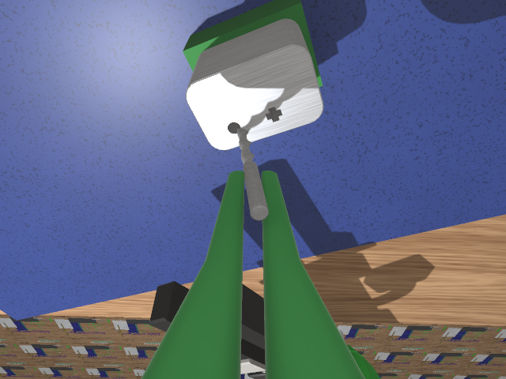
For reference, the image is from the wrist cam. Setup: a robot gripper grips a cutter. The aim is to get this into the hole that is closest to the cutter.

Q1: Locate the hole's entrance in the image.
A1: (234, 128)
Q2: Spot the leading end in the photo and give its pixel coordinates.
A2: (242, 131)
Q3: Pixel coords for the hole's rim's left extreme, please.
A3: (227, 127)
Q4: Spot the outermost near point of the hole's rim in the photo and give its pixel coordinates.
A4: (234, 122)
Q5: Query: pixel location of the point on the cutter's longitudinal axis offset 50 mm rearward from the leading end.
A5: (254, 187)
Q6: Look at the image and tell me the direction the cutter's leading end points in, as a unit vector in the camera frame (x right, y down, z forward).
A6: [-0.10, -0.49, 0.87]
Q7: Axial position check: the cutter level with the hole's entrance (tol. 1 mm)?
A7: yes
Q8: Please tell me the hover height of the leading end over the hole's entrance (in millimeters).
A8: 0.4 mm
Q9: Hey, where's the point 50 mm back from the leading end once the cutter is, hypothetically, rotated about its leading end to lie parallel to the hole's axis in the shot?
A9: (238, 210)
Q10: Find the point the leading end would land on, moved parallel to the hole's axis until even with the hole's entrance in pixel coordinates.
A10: (242, 130)
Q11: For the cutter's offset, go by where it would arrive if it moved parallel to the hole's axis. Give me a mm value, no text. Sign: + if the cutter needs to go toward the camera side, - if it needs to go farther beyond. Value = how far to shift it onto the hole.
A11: 1.0
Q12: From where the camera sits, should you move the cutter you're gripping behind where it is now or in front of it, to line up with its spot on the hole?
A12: In front
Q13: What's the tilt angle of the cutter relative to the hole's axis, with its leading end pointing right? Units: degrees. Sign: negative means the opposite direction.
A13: -5
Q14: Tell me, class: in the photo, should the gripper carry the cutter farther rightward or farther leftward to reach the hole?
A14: It should carry it farther leftward.
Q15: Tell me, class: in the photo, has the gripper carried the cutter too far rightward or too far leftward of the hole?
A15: It has carried it too far rightward.
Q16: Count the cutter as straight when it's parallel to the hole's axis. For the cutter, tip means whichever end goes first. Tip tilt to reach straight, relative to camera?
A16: 11° toward the camera.
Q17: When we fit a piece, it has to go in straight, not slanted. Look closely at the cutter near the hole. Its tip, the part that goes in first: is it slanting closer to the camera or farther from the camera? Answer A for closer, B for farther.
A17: B
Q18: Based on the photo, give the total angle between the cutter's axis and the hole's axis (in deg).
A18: 12°
